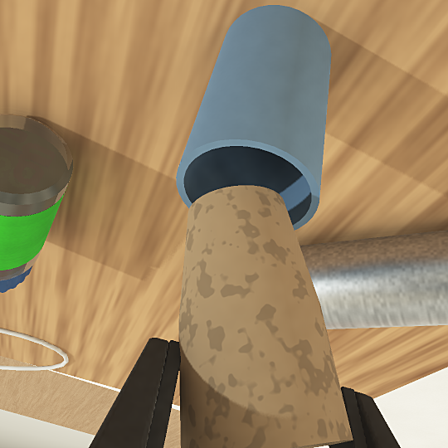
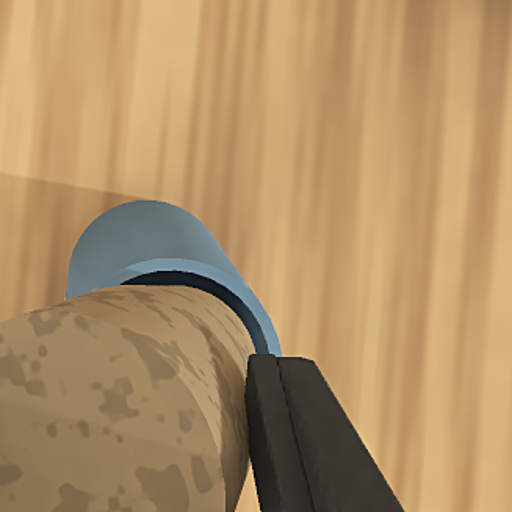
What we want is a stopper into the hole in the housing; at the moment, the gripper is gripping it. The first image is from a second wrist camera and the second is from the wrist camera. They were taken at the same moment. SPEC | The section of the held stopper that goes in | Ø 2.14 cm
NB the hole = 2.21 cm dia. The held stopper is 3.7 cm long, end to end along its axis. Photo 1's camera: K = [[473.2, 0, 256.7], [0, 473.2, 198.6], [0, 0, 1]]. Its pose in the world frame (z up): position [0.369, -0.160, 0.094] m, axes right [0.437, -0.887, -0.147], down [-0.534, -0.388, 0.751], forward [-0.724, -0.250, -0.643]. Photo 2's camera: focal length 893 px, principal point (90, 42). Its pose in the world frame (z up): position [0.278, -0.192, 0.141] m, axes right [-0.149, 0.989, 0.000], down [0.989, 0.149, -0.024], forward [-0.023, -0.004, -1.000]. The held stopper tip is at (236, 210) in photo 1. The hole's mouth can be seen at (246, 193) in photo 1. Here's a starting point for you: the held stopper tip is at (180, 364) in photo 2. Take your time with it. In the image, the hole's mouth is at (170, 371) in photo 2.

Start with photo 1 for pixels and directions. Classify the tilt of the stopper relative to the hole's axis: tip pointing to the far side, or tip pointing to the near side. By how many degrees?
Near side, 9 degrees
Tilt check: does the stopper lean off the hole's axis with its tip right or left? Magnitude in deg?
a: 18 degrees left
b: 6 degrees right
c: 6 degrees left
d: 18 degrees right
a
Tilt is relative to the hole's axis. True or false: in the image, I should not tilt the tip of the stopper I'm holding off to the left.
True
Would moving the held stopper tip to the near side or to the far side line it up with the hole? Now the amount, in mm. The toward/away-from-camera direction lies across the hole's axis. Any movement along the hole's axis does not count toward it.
Near side, 2 mm
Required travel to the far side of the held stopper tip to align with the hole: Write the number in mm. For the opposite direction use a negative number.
-2
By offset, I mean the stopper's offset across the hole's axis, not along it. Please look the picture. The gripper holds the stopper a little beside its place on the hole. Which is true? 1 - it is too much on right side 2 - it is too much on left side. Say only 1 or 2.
2
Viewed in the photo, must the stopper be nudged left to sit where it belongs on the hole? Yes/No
No
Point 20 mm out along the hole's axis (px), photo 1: (224, 297)
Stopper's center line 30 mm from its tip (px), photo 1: (260, 399)
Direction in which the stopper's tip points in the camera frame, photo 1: [-0.13, -0.86, 0.49]
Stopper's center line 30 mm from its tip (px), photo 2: (91, 452)
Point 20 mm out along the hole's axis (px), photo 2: (191, 450)
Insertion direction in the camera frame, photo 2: [0.00, 0.02, 1.00]
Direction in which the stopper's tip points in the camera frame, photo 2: [0.32, 0.12, 0.94]
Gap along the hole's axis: 3 mm
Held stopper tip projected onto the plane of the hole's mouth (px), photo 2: (178, 355)
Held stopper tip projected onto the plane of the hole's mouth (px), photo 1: (239, 198)
